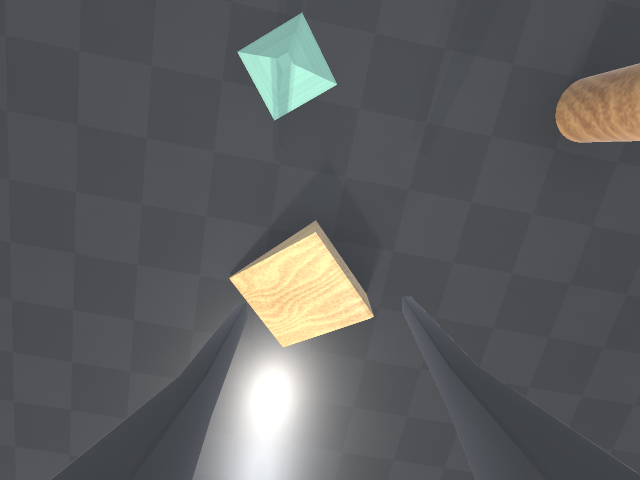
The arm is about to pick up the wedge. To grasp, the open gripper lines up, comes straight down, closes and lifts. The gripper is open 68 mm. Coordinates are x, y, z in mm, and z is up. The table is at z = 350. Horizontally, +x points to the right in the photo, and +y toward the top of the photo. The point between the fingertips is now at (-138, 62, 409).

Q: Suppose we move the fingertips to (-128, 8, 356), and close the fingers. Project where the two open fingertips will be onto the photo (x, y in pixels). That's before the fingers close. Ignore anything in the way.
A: (284, 351) and (394, 347)

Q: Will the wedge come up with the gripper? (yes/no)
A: no
